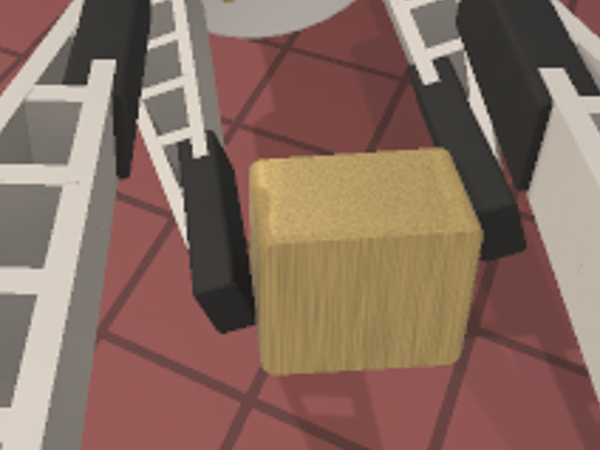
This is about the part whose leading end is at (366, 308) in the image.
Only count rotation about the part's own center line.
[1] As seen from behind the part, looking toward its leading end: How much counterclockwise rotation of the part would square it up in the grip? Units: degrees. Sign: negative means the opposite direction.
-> -18

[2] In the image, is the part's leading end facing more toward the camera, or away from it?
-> toward
